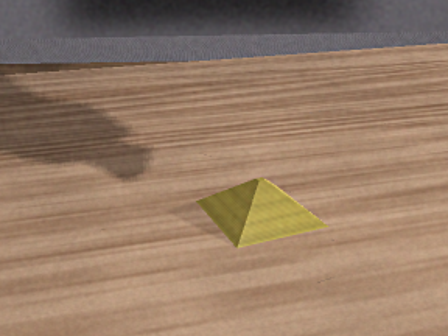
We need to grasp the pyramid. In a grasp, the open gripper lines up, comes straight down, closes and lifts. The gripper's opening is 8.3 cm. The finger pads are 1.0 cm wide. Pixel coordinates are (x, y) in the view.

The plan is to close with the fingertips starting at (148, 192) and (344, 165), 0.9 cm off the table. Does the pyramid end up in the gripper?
No.
